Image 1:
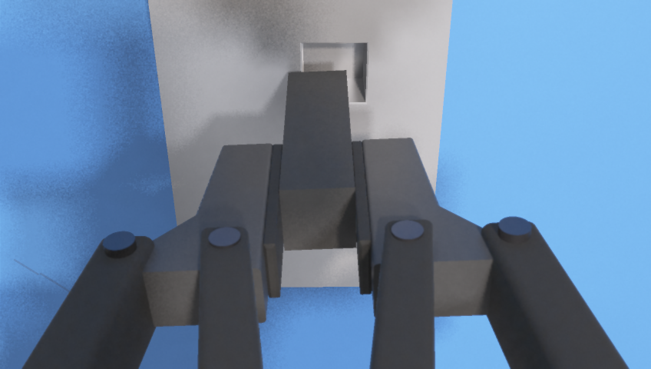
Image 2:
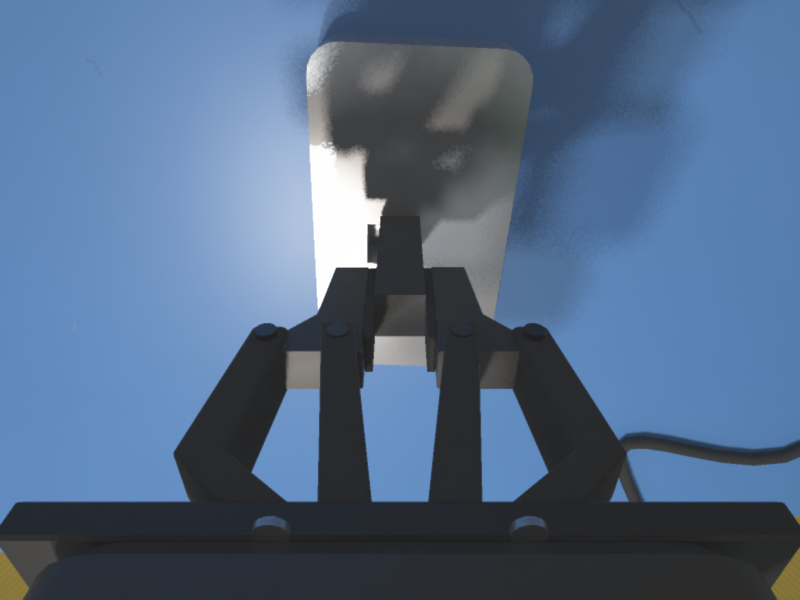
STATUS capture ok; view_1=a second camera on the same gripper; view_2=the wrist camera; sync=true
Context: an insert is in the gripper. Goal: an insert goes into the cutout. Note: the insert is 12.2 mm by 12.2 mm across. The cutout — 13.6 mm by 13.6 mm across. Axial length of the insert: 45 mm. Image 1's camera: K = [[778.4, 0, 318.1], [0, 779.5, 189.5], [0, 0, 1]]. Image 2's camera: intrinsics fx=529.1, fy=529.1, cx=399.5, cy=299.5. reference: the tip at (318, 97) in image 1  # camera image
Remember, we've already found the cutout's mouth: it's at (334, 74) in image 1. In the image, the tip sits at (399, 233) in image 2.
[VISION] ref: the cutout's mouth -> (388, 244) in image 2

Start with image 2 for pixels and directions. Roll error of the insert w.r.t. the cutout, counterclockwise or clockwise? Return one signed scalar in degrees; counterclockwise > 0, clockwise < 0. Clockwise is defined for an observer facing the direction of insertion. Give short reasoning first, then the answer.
Across its tip, its midline runs from (380, 233) to (419, 233)
Matched to the cutout, that would run from (380, 233) to (419, 234)
So it's rolled about 2° counterclockwise
=> 2
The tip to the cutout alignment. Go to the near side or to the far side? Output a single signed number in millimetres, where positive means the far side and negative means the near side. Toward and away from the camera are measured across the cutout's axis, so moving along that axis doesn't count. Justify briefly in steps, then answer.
Image 2: tip at (399, 233), cutout at (388, 244)
Image 1: tip at (318, 97), cutout at (334, 74)
Let g be the gap along the axis, d the offset away from image 2's camera, and s the offset to the right in image 2
s ≈ 3.4 mm
In image 2 it looks -3.5 mm out along the axis: 0.45 g + 0.89 d - 0.02 s = -3.5
In image 1 it looks 4.8 mm out along the axis: 0.42 g - 0.91 d - 0.02 s = 4.8
Solving: g = 1.5 mm, d = -4.6 mm
=> 4.6
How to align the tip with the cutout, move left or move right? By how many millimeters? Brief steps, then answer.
Tip at (399, 233), cutout at (388, 244)
Gap along the axis ≈ 1.5 mm
Pushed straight in, it lands at (399, 231)
Its miss has a component of 10.8 px right
Scale that way ≈ 3.15 px/mm
Offset = 10.8 / 3.15 = 3.4 mm
=> Left, 3.4 mm
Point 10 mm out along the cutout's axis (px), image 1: (335, 95)
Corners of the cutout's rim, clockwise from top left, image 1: (301, 44), (367, 43), (365, 102), (302, 103)
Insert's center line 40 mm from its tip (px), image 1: (318, 202)
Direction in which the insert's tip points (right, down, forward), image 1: [0.00, -0.54, 0.84]
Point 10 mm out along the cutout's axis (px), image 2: (388, 259)
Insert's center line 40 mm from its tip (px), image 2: (399, 304)
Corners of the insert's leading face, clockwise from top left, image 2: (380, 215), (419, 215), (419, 251), (380, 251)
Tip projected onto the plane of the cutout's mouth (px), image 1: (318, 94)
